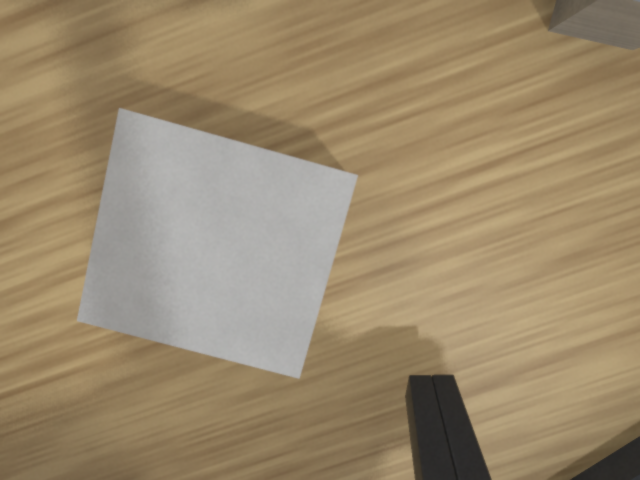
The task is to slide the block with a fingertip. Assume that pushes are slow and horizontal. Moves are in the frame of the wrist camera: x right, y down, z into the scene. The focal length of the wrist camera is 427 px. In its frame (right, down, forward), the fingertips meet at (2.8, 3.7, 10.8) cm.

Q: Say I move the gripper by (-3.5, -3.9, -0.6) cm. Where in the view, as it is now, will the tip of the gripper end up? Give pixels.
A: (291, 229)

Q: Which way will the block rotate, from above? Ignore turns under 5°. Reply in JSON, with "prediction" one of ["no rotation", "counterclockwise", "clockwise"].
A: {"prediction": "counterclockwise"}

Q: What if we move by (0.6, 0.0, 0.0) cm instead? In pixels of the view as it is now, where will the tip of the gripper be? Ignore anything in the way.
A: (450, 386)

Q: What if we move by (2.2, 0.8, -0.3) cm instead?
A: (521, 422)

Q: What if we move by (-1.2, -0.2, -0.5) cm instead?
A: (385, 384)

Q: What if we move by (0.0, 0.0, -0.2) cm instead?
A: (430, 388)

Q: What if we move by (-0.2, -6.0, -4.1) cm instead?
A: (483, 92)
